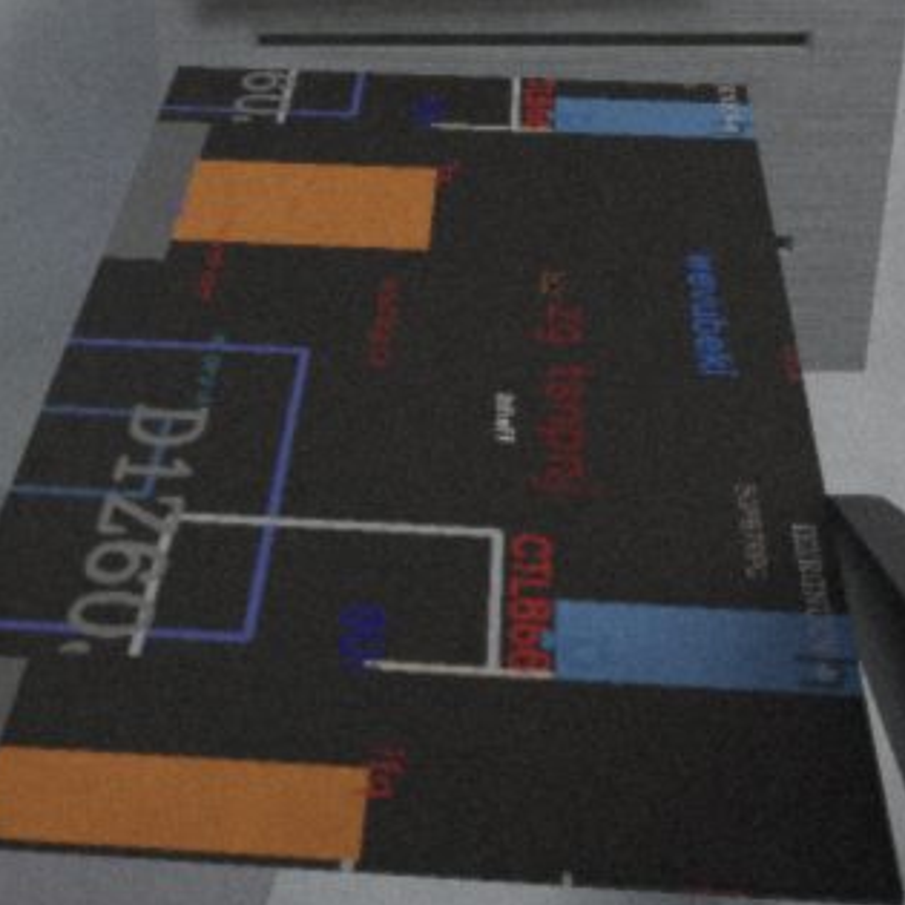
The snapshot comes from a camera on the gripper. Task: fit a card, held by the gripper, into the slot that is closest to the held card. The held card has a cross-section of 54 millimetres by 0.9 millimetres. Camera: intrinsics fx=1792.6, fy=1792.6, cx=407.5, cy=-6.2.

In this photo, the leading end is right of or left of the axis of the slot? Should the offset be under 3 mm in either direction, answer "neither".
Left

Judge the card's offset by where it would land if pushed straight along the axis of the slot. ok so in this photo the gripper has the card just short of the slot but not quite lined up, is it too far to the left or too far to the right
too far to the left

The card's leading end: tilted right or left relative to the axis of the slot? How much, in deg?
Right, 5°

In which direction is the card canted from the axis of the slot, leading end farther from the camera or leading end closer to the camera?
Closer
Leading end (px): (458, 78)
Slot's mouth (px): (531, 42)
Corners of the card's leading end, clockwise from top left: (192, 65), (730, 83), (730, 92), (192, 73)
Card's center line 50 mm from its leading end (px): (424, 421)
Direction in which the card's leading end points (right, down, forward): [0.07, -0.44, 0.90]
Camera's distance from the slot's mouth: 17.7 cm
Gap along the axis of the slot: 7.2 mm
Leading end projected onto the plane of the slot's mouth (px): (456, 46)
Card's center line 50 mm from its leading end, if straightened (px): (477, 396)
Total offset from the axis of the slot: 7.4 mm
